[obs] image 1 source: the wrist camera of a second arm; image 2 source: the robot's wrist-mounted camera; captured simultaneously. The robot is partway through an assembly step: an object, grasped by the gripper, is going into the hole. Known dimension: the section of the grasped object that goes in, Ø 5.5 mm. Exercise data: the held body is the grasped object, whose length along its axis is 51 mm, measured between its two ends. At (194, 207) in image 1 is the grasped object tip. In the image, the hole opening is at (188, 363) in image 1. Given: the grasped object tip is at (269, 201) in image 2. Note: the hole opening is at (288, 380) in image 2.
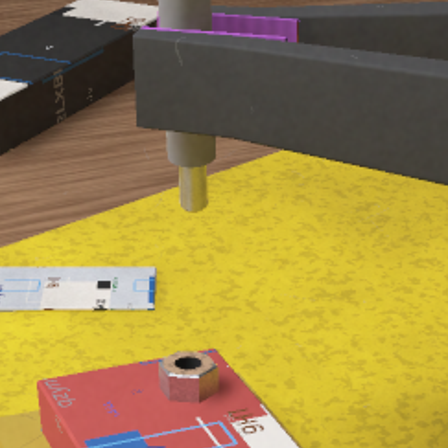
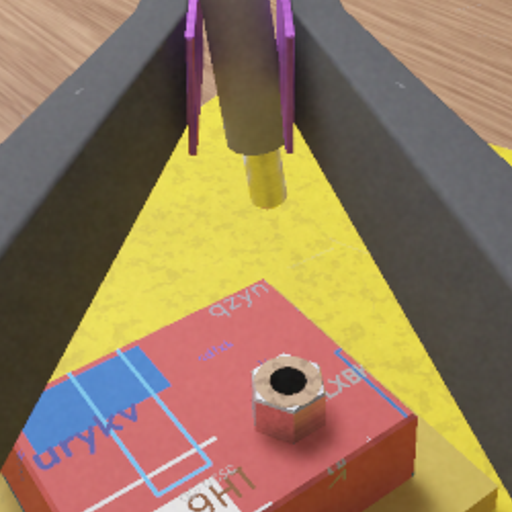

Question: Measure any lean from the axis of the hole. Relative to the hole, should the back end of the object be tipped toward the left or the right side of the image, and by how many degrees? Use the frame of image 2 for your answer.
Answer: Toward the right side, 8.3 degrees

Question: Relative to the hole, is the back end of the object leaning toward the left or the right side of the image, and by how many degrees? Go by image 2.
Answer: Toward the left side, 8.3 degrees

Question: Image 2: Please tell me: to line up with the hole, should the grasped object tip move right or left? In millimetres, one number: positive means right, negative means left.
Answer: 2.9

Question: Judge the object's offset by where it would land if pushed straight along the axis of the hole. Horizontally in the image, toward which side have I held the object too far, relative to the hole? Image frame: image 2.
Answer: The left.

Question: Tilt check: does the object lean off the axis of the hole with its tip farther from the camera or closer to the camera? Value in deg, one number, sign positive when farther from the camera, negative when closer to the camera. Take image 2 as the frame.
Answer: 1.0

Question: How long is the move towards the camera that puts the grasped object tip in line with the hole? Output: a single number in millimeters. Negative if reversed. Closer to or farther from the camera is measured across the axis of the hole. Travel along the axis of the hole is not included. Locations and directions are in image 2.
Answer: -2.9

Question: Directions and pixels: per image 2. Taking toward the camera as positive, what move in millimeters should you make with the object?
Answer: -2.9 mm

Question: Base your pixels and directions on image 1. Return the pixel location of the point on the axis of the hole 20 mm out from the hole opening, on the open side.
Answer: (186, 276)

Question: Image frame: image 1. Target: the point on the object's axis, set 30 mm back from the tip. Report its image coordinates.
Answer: (187, 57)

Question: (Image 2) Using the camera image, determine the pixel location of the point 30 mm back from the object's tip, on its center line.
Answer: (237, 17)

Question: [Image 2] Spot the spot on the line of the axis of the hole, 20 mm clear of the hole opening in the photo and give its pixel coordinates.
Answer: (288, 278)

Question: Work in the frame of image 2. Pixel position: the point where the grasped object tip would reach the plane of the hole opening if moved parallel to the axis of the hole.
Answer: (270, 394)

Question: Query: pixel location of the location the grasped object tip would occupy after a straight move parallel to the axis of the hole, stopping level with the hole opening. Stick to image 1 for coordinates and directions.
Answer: (197, 371)
